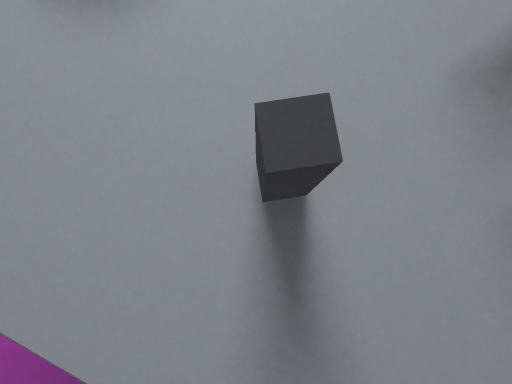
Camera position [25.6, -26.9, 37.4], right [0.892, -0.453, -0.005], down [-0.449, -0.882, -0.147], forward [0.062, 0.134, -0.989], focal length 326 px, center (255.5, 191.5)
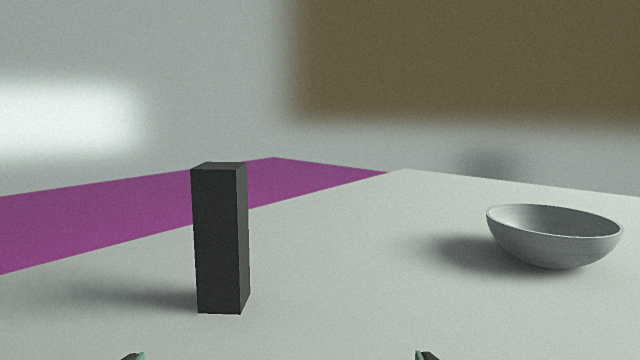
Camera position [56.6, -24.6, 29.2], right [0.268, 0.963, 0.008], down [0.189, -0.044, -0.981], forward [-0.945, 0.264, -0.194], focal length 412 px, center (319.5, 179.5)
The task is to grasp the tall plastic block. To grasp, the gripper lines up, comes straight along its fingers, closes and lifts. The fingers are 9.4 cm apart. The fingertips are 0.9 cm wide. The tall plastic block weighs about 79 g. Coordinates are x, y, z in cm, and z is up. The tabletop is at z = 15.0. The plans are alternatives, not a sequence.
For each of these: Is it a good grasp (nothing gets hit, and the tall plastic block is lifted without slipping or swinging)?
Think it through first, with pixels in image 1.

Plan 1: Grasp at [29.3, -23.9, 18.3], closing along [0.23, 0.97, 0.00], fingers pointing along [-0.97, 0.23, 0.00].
Open fingertips: [271, 95] and [310, 245]
Their height above the table: 3.3 cm
Way in: clear.
The fingers overlap it by 1.4 cm from their tips.
Width at the pads: 2.9 cm
Once gripped, the pads press on it head-on.
Weight: about 79 g
Center of mass: [287, 161]
The pads can hold that.
Answer: Yes

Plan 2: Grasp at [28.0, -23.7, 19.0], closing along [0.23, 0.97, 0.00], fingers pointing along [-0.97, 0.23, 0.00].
Open fingertips: [251, 96] and [290, 253]
Their height above the table: 4.0 cm
Way in: clear.
The fingers overlap it by 2.6 cm from their tips.
Width at the pads: 2.9 cm
Once gripped, the pads press on it head-on.
Weight: about 79 g
Center of mass: [287, 161]
The pads can hold that.
Answer: Yes

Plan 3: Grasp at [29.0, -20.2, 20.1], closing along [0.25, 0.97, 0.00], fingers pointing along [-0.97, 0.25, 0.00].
Open fingertips: [239, 29] and [277, 186]
Their height above the table: 5.1 cm
Way in: a finger hits the tall plastic block at [319, 175].
Answer: No
